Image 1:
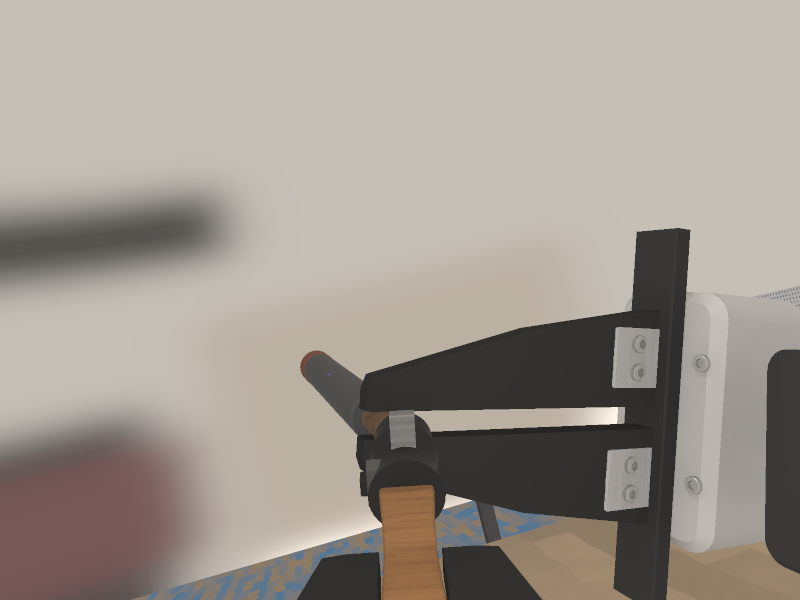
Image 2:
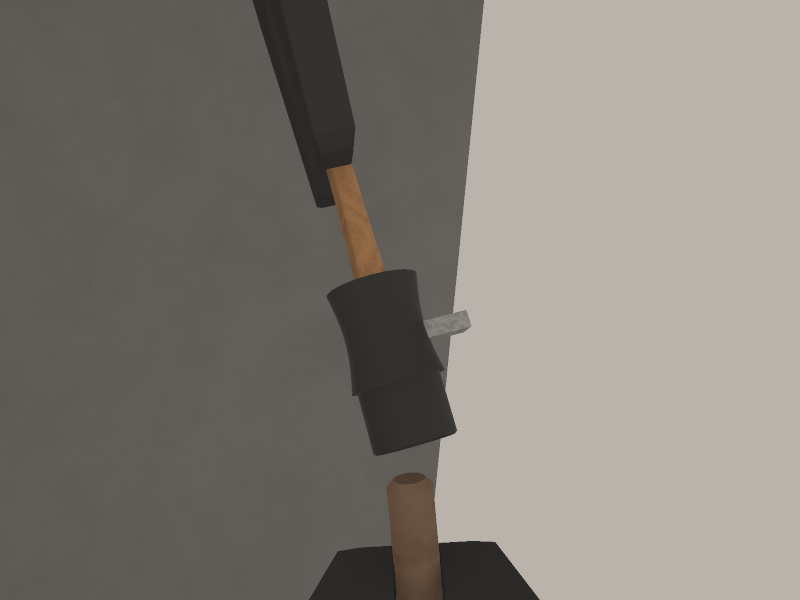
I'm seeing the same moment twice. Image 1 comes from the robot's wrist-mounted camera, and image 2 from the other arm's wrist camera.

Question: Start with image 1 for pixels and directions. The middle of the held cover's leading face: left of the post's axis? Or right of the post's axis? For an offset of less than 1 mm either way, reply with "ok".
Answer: ok
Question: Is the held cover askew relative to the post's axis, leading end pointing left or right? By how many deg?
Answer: Right, 16 deg
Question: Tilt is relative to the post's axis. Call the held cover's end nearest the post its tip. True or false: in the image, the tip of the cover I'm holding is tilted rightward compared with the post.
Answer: True
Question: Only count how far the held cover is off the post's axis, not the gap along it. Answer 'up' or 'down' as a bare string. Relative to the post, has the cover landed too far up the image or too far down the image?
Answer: up
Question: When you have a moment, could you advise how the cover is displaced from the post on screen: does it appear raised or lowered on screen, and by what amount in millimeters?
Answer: Raised, 1 mm
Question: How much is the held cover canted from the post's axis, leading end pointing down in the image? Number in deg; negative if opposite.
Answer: -9
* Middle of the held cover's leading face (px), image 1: (403, 438)
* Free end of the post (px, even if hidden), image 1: (397, 438)
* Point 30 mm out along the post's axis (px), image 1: (451, 486)
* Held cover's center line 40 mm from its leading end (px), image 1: (411, 559)
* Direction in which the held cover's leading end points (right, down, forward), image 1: [-0.02, -0.21, 0.98]
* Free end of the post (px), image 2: (409, 478)
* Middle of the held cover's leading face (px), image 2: (415, 444)
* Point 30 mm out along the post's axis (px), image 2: (388, 256)
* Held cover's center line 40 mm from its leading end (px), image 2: (341, 175)
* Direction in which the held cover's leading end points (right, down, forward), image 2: [0.27, 0.94, -0.19]
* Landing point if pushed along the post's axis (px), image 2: (418, 476)
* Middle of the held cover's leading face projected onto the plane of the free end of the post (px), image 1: (396, 432)
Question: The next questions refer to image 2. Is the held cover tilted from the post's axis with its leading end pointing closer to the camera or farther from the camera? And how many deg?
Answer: Closer, 15 deg
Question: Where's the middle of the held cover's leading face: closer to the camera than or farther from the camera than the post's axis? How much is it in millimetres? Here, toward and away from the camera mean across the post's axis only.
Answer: 0 mm
